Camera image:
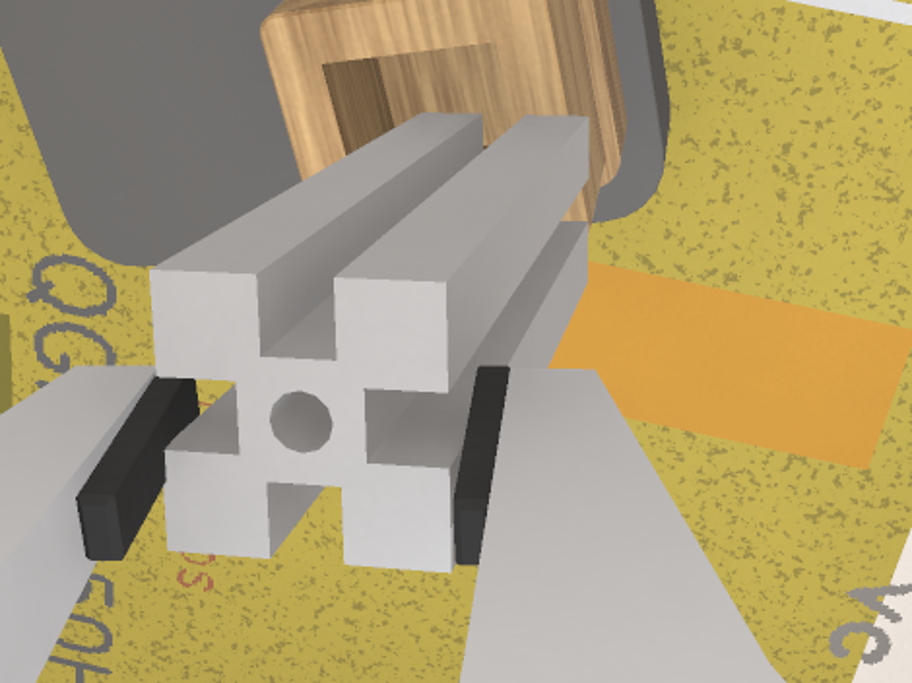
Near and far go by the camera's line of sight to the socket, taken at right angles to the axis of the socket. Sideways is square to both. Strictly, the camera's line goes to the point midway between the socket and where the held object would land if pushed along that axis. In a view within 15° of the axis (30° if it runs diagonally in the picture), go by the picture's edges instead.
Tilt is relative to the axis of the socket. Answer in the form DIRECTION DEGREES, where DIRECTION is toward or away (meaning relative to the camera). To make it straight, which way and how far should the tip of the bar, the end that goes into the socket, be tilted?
toward 13
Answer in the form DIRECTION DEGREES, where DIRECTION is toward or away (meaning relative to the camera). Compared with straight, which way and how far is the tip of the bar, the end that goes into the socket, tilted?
away 13
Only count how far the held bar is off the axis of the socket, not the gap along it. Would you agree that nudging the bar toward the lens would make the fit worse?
No
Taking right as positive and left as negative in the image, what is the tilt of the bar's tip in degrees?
7°
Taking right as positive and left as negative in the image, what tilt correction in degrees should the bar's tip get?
-7°
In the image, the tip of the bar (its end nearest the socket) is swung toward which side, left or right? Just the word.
right
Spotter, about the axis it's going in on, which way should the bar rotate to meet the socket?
Counterclockwise
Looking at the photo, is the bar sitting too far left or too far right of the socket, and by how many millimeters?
Too far right, 11.5 mm
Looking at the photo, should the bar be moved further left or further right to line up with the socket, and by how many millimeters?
Further left, 11.5 mm
